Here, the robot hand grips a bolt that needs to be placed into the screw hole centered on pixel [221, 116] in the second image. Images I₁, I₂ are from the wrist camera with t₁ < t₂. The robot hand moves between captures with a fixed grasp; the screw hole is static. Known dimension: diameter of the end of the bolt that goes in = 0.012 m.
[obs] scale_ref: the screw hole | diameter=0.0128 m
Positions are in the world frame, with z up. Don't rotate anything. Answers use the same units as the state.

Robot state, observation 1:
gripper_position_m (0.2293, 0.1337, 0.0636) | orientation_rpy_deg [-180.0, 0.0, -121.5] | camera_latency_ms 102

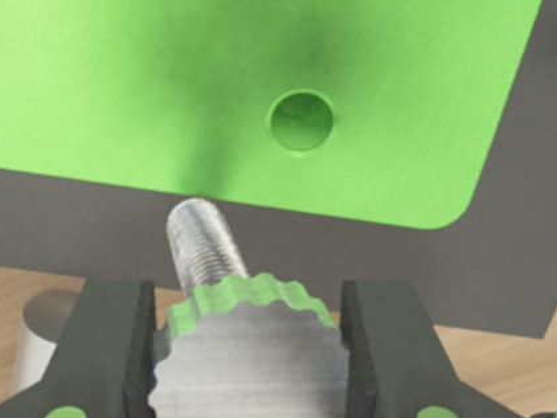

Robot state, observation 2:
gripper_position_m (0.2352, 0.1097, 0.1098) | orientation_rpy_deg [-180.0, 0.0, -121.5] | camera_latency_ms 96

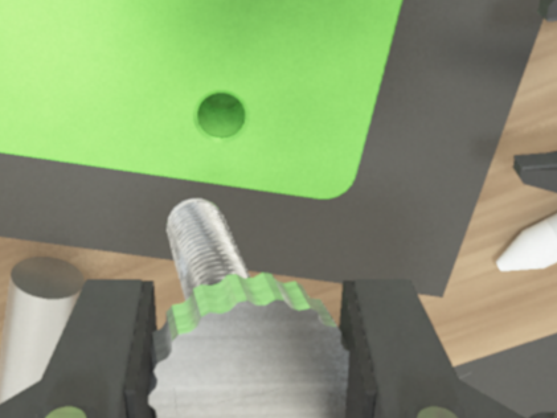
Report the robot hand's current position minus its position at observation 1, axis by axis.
(0.0059, -0.0240, 0.0462)
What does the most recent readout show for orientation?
[-180.0, 0.0, -121.5]
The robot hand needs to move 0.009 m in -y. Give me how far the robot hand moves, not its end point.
(0.0000, -0.0090, 0.0000)
